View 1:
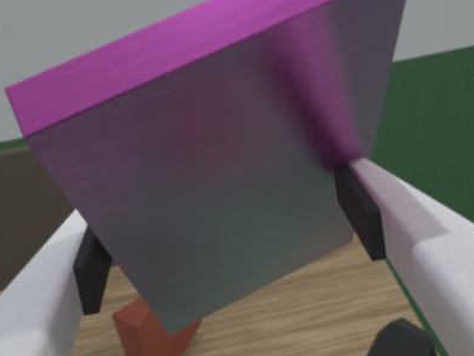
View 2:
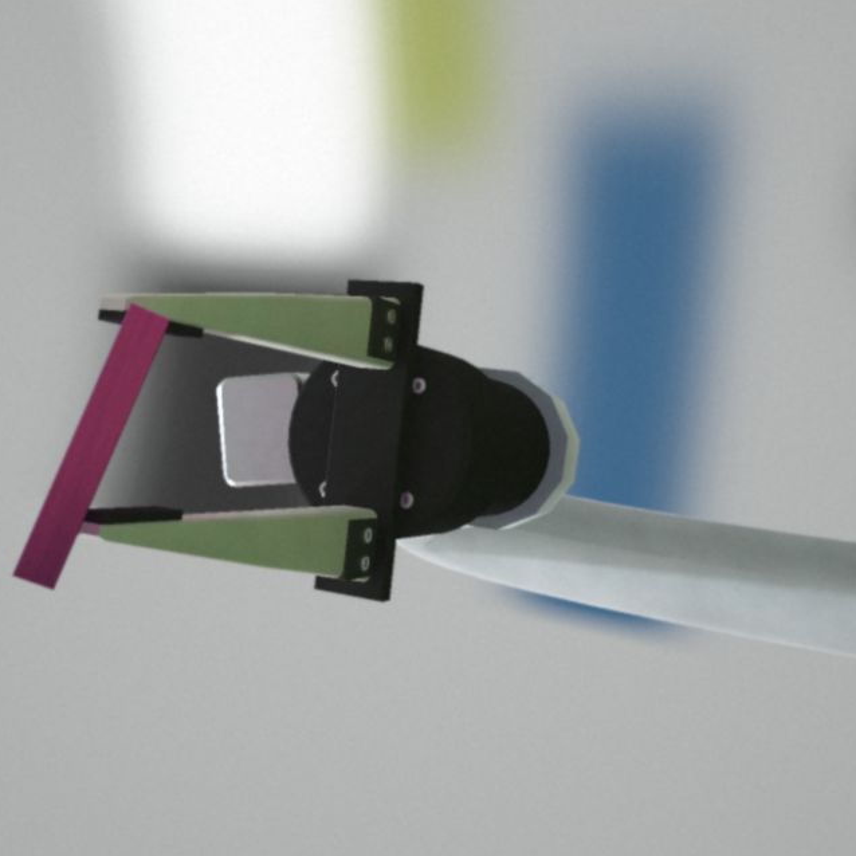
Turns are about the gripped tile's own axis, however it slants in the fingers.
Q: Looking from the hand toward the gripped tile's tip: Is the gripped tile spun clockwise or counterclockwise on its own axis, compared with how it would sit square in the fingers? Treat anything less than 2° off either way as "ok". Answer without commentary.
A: counterclockwise
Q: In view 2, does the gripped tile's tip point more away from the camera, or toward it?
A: toward
